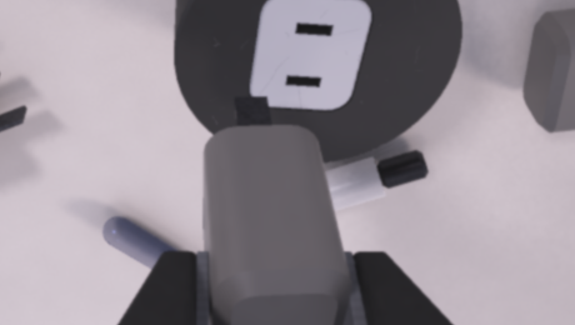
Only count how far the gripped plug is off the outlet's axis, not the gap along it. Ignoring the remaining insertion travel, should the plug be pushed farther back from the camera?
No.
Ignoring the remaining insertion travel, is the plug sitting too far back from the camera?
Yes.
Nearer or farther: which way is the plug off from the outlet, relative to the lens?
Farther
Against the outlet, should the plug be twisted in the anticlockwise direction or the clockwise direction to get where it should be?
clockwise
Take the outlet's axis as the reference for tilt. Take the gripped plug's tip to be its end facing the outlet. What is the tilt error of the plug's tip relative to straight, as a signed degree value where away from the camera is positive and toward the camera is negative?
-4°
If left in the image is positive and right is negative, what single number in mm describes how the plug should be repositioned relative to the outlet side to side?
-13.9 mm
